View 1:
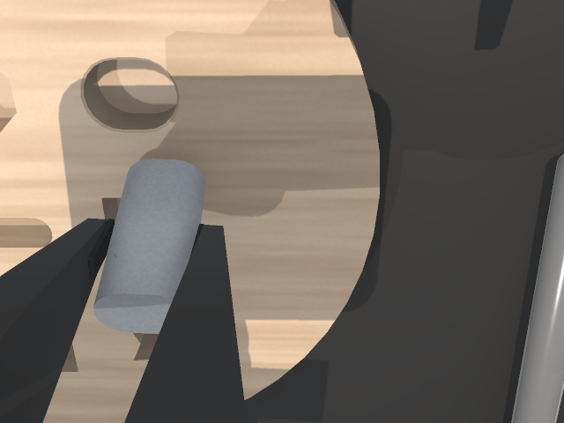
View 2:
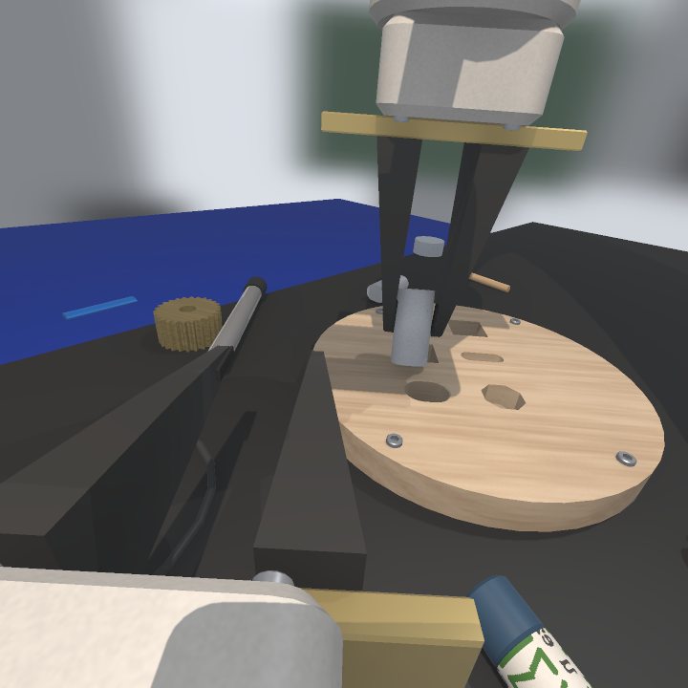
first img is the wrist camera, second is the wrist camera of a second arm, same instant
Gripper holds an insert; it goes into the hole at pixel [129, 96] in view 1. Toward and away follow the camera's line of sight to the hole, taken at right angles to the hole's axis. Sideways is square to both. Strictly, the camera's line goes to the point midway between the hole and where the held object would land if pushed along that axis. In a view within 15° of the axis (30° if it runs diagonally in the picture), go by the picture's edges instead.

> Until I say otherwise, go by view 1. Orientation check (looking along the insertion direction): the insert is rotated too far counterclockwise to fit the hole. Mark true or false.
False
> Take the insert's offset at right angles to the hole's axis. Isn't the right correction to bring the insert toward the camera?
Yes
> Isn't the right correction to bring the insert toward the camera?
Yes
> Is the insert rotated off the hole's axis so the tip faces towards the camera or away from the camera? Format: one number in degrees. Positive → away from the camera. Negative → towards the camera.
-16
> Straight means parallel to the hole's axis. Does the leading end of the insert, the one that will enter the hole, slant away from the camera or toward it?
toward
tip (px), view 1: [166, 180]
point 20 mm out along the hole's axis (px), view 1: [103, 132]
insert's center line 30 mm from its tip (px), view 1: [144, 295]
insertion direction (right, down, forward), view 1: [0.03, -0.49, 0.87]
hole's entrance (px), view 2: [427, 390]
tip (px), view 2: [408, 362]
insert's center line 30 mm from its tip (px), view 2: [415, 298]
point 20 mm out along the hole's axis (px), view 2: [435, 350]
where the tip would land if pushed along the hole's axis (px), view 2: [408, 366]
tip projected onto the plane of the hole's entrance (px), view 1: [168, 176]
